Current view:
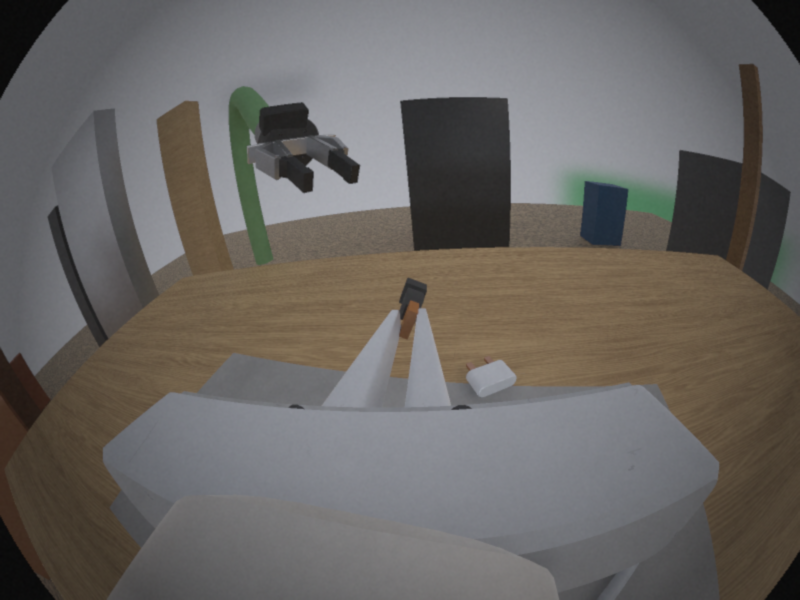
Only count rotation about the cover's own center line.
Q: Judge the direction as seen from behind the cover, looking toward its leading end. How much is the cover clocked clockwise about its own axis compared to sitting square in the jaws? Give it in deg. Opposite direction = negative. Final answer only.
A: 24
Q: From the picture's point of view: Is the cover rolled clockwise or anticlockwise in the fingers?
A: Clockwise
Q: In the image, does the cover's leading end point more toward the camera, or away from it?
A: Away
